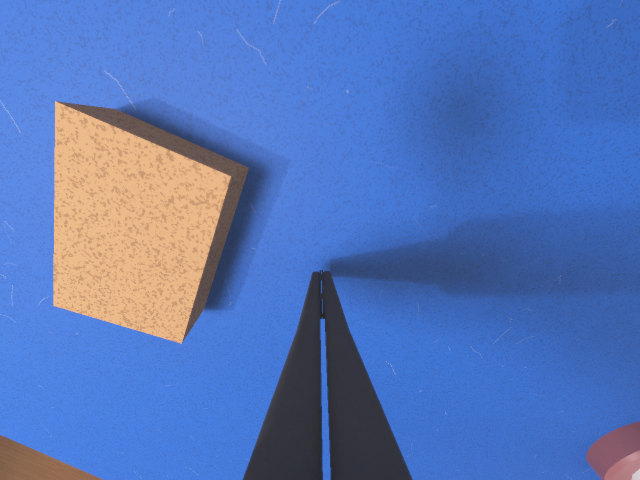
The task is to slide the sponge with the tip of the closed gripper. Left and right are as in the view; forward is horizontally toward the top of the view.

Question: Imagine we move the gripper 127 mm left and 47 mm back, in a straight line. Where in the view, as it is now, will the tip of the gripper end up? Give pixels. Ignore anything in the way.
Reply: [132, 340]

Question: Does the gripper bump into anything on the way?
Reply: Yes.
